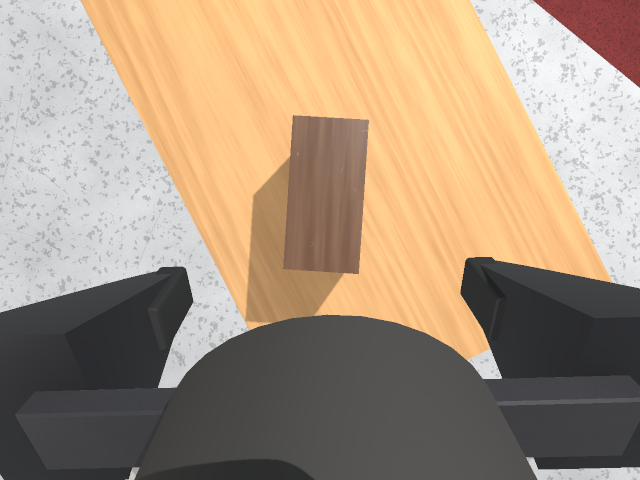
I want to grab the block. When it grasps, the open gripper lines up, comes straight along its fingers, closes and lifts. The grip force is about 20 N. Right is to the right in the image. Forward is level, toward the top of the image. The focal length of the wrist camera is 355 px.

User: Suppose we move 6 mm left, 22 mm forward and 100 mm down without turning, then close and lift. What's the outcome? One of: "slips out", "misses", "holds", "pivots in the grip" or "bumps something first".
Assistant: holds

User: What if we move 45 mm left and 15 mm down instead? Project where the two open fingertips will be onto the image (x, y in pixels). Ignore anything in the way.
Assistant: (87, 278) and (325, 271)
